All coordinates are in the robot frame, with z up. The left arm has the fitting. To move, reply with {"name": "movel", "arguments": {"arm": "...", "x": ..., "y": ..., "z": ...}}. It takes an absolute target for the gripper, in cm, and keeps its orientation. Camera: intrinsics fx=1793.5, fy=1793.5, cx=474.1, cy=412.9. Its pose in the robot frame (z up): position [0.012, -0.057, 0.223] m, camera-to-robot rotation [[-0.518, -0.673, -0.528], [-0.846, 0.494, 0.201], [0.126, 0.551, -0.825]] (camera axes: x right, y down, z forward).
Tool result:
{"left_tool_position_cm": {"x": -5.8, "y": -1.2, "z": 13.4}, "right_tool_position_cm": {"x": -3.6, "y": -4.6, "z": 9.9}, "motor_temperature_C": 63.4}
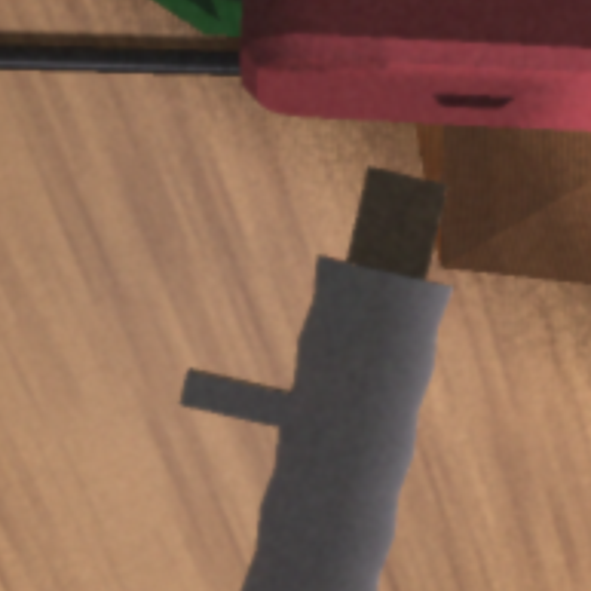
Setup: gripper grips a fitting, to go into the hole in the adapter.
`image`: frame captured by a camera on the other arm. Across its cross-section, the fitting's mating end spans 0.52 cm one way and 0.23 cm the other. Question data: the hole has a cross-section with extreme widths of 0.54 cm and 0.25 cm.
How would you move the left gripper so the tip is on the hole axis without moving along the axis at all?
{"name": "movel", "arguments": {"arm": "left", "x": -6.3, "y": -1.4, "z": 13.1}}

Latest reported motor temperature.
63.4 C

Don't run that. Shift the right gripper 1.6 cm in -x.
{"name": "movel", "arguments": {"arm": "right", "x": -5.2, "y": -4.6, "z": 9.9}}
